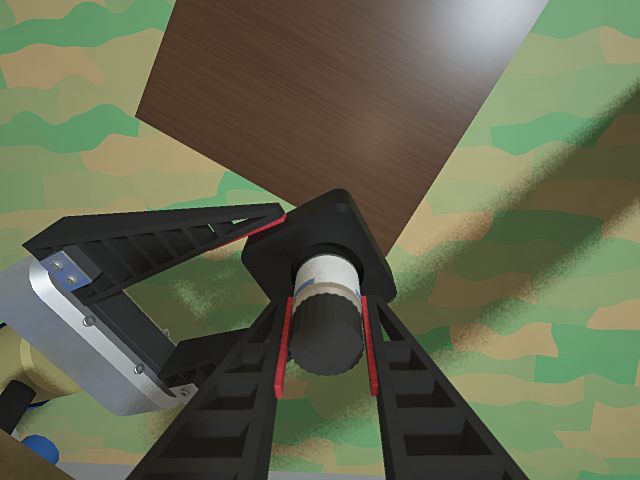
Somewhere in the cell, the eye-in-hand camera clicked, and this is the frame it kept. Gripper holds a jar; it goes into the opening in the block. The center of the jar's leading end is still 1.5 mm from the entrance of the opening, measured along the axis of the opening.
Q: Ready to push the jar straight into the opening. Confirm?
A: Yes. It's lined up and straight, so guide it straight in.
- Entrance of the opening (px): (327, 274)
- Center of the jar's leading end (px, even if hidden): (327, 277)
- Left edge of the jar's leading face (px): (302, 276)
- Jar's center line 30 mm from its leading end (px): (326, 334)
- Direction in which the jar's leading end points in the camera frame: [0.01, -0.48, 0.88]
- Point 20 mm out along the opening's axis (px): (326, 309)
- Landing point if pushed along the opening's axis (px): (327, 274)
